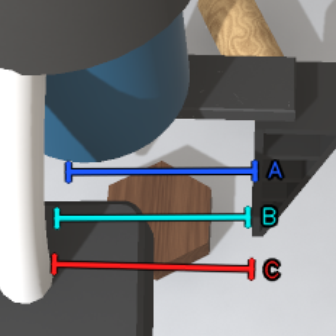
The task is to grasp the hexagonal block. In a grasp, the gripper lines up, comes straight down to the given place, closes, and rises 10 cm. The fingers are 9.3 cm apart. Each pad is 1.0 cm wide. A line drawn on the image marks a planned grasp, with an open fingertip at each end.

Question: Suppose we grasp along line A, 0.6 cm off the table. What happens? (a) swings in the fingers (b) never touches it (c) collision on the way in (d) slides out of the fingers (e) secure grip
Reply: d
